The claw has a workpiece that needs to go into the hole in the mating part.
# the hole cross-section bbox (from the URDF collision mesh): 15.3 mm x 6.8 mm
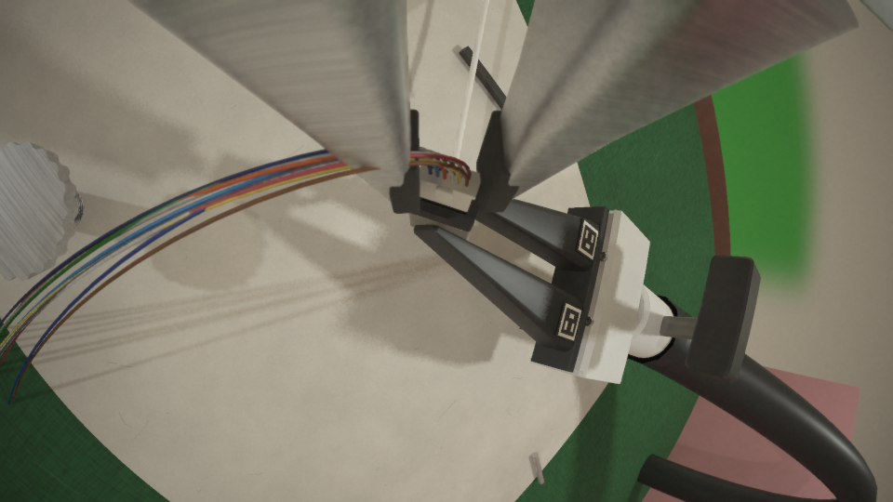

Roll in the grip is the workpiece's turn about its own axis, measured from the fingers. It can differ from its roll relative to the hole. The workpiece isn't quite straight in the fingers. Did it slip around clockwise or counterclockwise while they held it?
It slipped around clockwise, 20 degrees.

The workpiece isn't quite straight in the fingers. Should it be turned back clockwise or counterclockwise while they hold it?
It should be turned back counterclockwise, 20 degrees.

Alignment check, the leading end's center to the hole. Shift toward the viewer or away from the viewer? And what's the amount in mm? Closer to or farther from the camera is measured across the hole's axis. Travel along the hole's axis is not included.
Away, 1 mm

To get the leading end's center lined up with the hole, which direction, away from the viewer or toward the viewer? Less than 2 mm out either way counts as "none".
none

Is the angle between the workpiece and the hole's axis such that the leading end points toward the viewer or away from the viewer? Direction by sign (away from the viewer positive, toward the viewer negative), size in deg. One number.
0

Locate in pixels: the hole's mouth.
(446, 197)

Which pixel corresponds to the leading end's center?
(446, 194)

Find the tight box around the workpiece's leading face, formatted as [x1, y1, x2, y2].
[419, 177, 473, 212]

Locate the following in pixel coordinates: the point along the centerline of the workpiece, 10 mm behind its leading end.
(448, 182)

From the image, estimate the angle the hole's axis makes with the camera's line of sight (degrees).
20 degrees

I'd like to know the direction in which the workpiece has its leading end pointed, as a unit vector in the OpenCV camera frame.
[-0.06, 0.20, 0.98]

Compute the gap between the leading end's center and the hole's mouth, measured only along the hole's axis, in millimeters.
5 mm

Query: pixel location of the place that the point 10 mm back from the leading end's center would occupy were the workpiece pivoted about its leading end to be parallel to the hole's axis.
(448, 182)

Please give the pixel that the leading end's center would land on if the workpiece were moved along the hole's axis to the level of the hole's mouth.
(445, 200)
